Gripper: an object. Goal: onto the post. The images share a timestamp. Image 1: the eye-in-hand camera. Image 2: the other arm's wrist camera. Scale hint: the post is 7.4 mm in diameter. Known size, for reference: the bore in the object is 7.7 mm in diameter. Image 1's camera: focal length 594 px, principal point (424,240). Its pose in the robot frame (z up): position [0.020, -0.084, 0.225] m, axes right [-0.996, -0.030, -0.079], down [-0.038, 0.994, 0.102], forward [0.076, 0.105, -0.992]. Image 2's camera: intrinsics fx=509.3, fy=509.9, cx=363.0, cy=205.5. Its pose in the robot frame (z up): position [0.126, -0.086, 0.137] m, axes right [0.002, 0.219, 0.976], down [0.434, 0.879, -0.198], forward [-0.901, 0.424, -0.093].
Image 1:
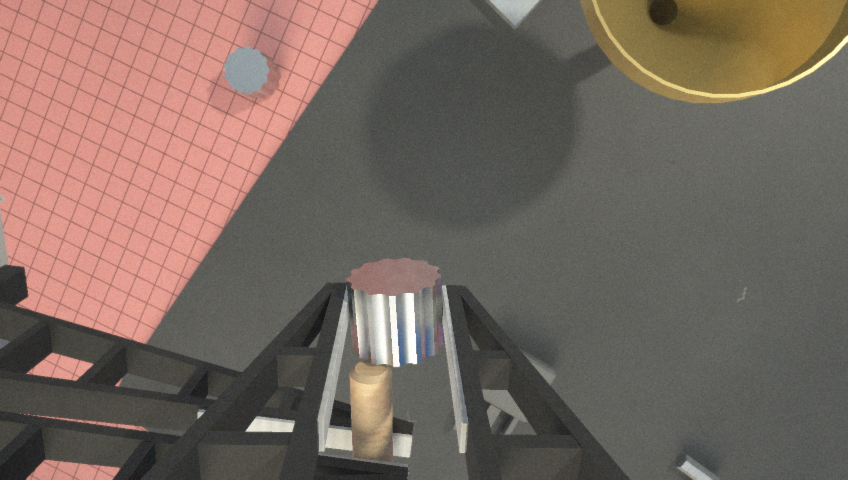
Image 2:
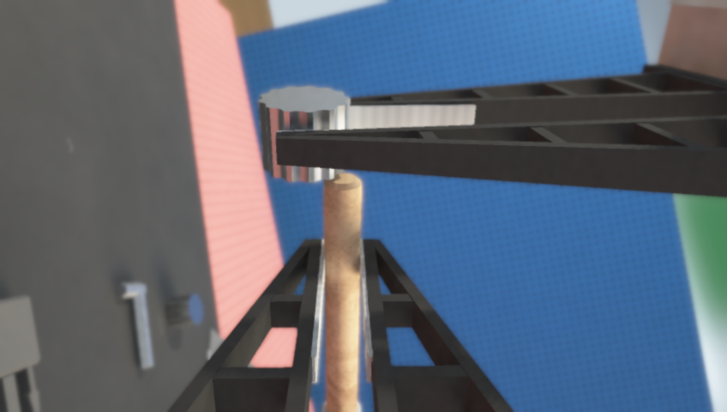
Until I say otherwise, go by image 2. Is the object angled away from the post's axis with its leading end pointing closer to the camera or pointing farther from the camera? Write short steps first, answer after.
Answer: If it were straight, the object would be seen about 69° from end-on
It's seen about 66° from end-on
Its tail end leans 69 - 66 = 3° closer to the camera, so its leading end points farther from the camera
=> Farther

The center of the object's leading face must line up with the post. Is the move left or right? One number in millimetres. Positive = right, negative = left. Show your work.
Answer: Leading end at (306,164), post at (342,178)
Gap along the axis ≈ 1.2 mm
Pushed straight on, it lands at (306,169)
Its miss has a component of 36.3 px left
Scale that way ≈ 5.16 px/mm
Offset = 36.3 / 5.16 = 7.0 mm
=> 7.0

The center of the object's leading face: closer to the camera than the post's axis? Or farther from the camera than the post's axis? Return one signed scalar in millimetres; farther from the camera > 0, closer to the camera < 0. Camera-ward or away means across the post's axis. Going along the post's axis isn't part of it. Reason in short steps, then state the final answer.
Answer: Image 2: leading end at (306,164), post at (342,178)
Image 1: leading end at (398,341), post at (370,367)
Let g be the gap along the axis, d the offset away from image 2's camera, and s the offset to the right in image 2
s ≈ -7.0 mm
In image 2 it looks 2.7 mm out along the axis: 0.92 g + 0.38 d + 0.02 s = 2.7
In image 1 it looks 5.1 mm across the axis (right is positive): 0.99 d - 0.11 s = 5.1
Solving: g = 1.3 mm, d = 4.4 mm
=> 4.4
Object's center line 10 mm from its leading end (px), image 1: (395,292)
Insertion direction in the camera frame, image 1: [-0.01, 0.94, 0.34]
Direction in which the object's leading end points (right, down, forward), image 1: [0.04, 0.94, 0.34]
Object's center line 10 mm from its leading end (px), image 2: (304,115)
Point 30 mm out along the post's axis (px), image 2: (343,10)
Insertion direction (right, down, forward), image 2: [-0.02, 0.90, 0.43]
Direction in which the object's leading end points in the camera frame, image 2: [-0.03, 0.88, 0.48]
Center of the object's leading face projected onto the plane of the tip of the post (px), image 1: (398,347)

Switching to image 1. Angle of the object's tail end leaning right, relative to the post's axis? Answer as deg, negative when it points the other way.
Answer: -3
